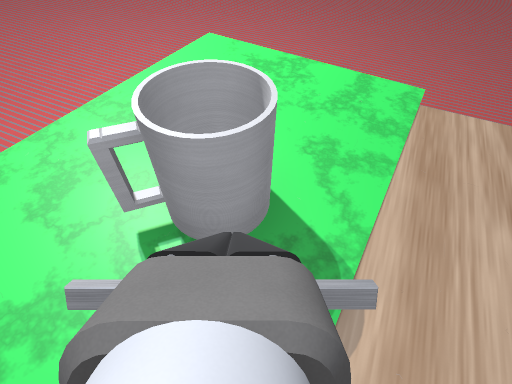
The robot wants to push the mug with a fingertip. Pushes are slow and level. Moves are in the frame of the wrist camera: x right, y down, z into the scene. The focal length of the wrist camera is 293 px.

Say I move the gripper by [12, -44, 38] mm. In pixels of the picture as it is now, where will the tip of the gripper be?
[256, 164]

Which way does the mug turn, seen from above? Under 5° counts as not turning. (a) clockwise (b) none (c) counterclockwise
c
